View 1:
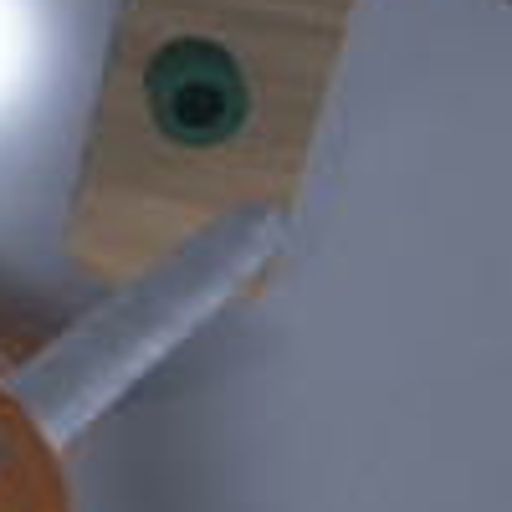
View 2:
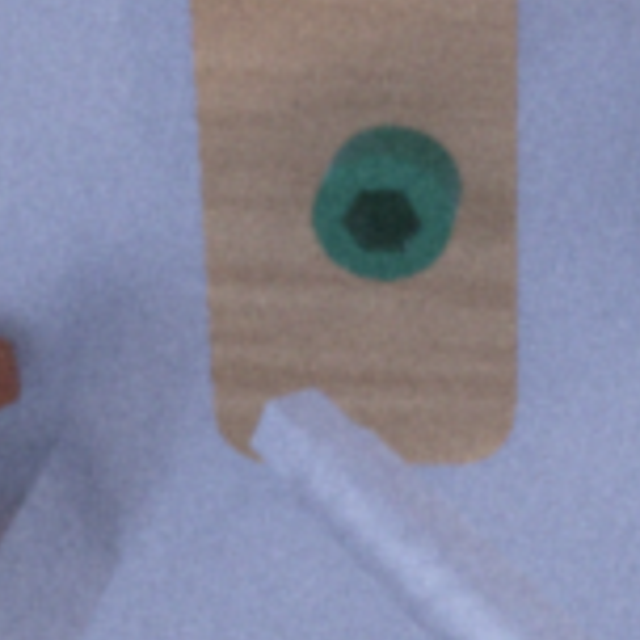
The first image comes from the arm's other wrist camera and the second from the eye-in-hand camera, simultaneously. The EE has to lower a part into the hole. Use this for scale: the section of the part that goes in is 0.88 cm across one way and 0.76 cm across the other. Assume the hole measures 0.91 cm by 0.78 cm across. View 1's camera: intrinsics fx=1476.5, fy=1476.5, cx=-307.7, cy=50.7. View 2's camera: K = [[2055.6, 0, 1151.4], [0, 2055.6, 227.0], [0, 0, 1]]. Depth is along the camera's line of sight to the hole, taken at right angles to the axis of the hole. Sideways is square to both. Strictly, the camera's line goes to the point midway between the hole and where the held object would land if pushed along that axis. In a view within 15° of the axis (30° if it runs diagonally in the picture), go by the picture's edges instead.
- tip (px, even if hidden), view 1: (256, 227)
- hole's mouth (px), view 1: (198, 105)
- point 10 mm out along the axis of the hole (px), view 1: (205, 130)
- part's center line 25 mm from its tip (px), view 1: (175, 294)
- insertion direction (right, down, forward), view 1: [0.20, -0.36, 0.91]
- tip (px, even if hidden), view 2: (295, 428)
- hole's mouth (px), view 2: (382, 221)
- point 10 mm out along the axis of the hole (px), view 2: (370, 255)
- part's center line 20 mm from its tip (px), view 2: (383, 514)
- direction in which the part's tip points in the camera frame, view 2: [-0.67, -0.31, 0.67]
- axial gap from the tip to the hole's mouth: 46 mm
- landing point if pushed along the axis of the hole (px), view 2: (364, 240)
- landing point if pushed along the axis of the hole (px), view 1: (214, 94)

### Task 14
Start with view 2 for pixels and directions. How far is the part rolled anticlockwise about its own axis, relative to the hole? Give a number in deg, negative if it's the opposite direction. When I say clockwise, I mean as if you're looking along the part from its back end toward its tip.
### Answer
5

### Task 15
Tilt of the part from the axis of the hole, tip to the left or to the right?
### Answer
left

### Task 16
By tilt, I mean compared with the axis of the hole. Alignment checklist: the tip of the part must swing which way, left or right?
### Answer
right

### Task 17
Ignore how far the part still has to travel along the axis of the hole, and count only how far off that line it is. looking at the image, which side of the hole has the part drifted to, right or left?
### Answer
left

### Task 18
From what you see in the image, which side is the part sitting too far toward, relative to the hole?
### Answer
The left

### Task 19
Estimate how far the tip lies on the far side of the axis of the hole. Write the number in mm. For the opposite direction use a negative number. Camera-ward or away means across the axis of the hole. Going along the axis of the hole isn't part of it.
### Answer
3

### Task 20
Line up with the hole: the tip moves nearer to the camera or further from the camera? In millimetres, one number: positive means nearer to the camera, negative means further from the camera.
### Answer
3
